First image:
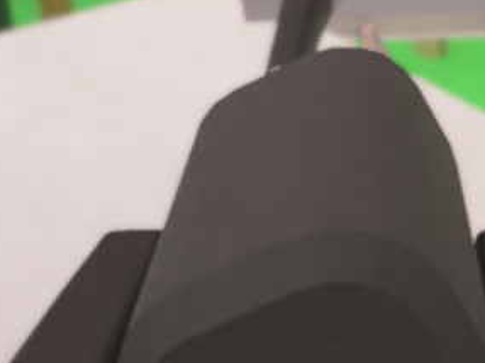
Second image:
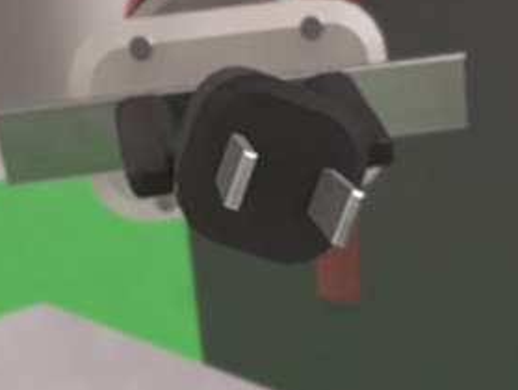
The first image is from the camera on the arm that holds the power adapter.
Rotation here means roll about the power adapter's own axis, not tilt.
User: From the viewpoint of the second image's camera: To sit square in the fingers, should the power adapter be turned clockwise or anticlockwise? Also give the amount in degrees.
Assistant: 27 degrees anticlockwise

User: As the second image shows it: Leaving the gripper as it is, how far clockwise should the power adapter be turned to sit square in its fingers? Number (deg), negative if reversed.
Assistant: -27

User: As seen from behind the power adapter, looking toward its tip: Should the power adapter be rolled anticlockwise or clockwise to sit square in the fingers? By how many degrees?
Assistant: 27 degrees clockwise
